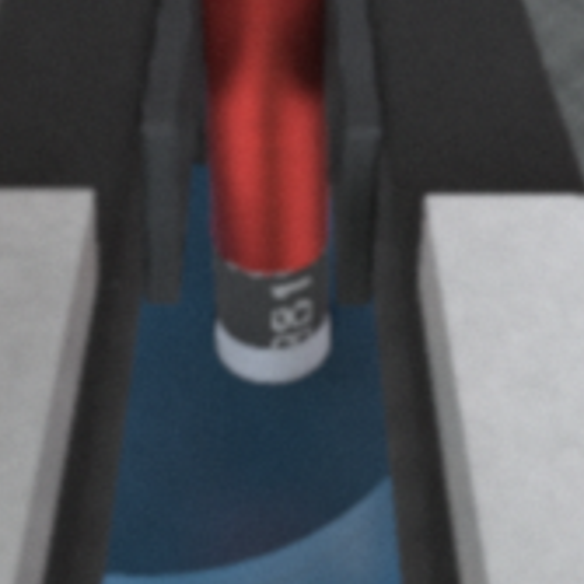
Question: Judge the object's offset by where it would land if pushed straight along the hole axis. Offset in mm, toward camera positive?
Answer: 5 mm

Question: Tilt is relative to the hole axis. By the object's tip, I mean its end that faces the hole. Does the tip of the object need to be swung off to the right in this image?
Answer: No.

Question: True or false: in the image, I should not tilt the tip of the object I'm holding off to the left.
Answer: False

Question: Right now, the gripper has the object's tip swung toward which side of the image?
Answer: Right
